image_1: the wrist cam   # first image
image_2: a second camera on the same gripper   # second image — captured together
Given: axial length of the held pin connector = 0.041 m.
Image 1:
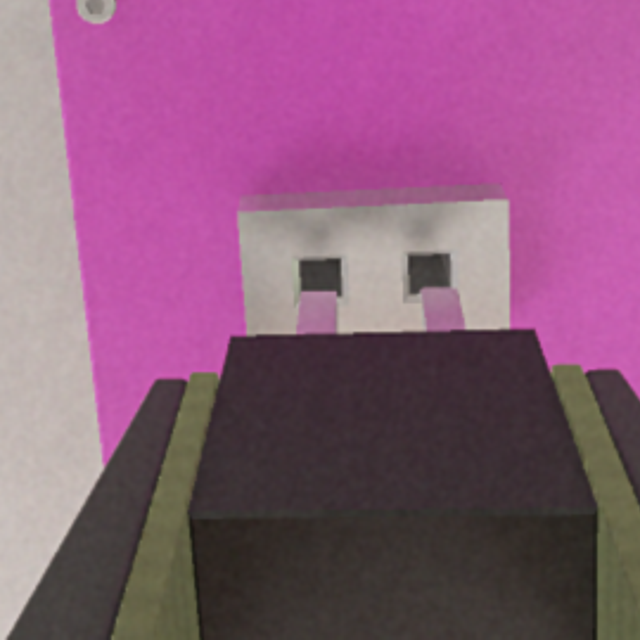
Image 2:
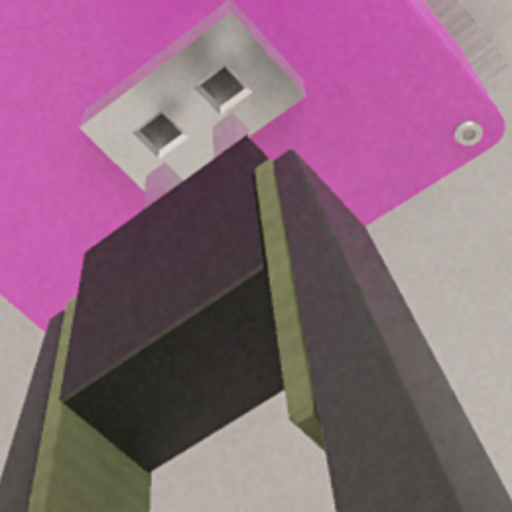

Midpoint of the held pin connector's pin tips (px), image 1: [379, 306]
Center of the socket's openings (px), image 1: [375, 279]
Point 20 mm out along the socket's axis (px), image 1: [387, 374]
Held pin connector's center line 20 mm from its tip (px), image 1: [384, 418]
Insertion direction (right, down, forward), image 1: [0.03, -0.24, 0.97]
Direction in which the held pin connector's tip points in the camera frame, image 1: [0.07, -0.24, 0.97]
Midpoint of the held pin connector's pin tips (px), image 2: [197, 153]
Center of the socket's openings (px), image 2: [191, 112]
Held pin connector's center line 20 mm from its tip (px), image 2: [199, 242]
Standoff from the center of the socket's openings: 9.4 mm
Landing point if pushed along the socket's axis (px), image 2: [198, 118]
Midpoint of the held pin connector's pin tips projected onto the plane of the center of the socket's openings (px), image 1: [374, 267]

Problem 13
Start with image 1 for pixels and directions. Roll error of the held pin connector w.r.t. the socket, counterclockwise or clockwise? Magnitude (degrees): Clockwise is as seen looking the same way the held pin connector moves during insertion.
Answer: 0 deg

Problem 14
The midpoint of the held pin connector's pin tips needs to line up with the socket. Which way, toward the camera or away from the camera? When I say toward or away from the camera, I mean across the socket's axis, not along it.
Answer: Away

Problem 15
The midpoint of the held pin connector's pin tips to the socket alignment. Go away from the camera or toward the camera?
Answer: Away

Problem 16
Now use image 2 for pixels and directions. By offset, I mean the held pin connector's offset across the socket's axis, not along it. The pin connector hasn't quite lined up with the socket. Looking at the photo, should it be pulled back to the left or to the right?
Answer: It should be pulled back to the left.
